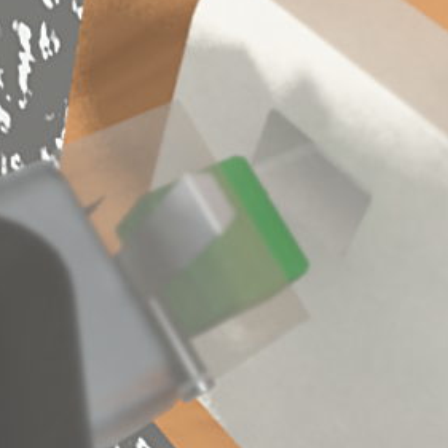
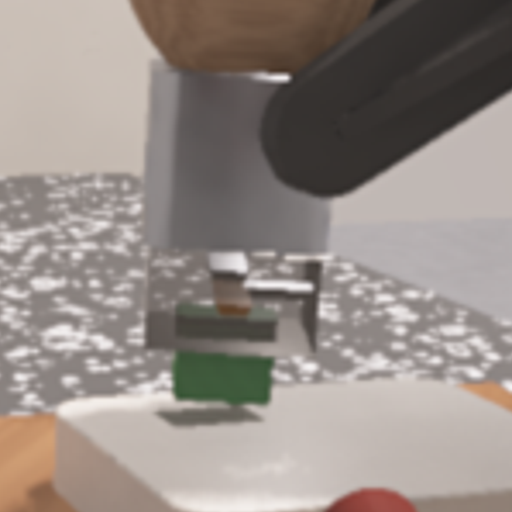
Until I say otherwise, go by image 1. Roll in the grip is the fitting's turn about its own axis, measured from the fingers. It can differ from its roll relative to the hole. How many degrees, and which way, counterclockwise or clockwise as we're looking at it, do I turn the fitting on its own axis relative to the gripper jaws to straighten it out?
22.1 degrees counterclockwise

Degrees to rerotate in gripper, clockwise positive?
-22.1°

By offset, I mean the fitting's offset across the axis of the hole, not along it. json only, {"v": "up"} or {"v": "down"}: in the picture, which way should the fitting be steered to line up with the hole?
{"v": "up"}

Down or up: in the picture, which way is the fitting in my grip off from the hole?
down

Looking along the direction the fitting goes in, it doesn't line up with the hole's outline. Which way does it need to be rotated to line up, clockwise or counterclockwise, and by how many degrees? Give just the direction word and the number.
counterclockwise 22.1

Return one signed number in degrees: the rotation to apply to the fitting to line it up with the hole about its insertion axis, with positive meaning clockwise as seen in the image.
-22.1

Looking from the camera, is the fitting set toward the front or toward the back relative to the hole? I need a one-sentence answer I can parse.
It is set toward the back.
